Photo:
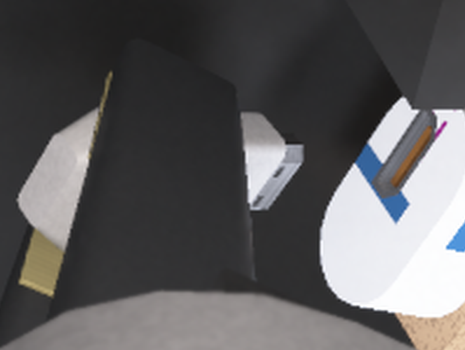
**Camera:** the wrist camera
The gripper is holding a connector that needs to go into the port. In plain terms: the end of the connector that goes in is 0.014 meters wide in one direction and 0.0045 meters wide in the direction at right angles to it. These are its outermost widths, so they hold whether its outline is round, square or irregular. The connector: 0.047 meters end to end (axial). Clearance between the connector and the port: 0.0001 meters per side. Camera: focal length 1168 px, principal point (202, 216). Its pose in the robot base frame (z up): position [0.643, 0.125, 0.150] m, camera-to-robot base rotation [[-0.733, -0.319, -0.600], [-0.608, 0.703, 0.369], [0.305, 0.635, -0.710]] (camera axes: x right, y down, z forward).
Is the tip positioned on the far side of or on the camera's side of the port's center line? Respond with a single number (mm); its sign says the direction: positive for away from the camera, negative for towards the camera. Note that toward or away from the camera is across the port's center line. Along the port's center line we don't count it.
9.5
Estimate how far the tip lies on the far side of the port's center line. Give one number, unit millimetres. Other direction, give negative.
9.5
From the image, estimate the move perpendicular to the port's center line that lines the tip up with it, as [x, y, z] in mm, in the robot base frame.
[2.4, -11.3, 4.4]
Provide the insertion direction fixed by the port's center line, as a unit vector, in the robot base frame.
[-0.98, -0.20, 0.00]
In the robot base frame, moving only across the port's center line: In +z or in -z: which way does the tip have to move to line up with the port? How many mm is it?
+z, 4.4 mm
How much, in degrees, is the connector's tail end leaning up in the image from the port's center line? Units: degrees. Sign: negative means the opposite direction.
-8.3
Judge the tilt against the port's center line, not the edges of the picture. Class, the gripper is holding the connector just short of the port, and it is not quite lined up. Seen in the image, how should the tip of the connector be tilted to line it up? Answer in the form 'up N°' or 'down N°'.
down 8.3°
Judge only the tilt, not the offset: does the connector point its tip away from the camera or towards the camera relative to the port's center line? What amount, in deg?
Away, 18.6°
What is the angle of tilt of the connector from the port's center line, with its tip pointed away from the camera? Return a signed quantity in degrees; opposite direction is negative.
18.6
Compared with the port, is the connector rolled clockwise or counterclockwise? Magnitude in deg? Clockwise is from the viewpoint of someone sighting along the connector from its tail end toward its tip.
Clockwise, 3.4°
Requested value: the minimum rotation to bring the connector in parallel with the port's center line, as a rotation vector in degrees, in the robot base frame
[-4, 20, 2]
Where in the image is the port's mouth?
(406, 155)
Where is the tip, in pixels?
(277, 176)
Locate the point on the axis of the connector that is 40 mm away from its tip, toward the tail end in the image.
(86, 180)
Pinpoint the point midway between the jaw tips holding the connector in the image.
(128, 158)
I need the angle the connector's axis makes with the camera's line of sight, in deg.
38.5°
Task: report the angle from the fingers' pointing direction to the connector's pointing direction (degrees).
48.6°
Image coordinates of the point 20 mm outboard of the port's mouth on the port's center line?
(304, 128)
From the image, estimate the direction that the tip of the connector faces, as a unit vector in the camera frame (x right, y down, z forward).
[0.67, -0.04, 0.74]
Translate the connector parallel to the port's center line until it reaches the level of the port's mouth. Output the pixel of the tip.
(357, 194)
